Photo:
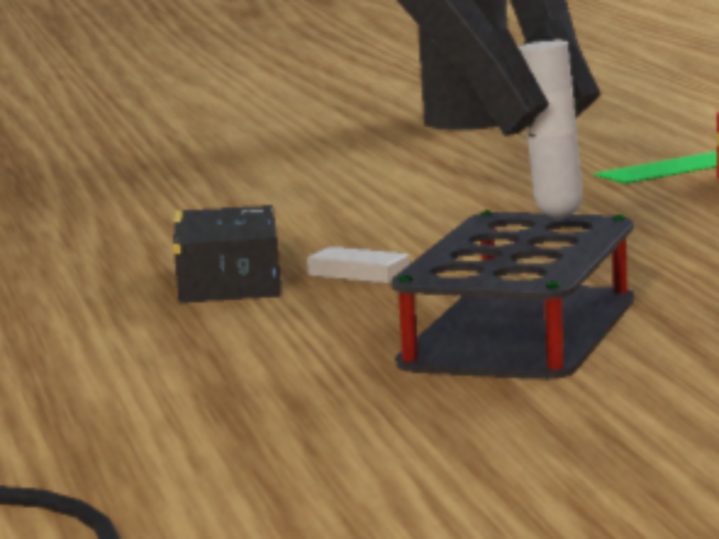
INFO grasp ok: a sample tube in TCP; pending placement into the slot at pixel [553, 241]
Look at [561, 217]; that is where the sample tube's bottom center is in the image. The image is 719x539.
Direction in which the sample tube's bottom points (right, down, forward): [0.11, 0.92, 0.38]
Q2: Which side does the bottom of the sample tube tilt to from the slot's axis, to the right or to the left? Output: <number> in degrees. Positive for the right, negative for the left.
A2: 5
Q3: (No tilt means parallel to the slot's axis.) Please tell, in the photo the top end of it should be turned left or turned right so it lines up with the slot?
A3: right
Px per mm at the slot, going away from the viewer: 0.8
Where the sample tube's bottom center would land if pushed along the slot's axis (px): [561, 232]
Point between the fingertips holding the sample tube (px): [553, 114]
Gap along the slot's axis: 5 mm
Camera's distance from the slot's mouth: 65.8 cm
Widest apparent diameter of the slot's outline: 51 px
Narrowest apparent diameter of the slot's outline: 13 px
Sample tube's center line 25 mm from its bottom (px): [552, 138]
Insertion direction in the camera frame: [0.03, 0.92, 0.40]
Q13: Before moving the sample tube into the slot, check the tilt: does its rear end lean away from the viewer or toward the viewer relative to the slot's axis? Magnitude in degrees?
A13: 1° away
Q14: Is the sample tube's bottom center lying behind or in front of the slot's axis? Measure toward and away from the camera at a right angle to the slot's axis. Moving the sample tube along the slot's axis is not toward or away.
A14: Behind
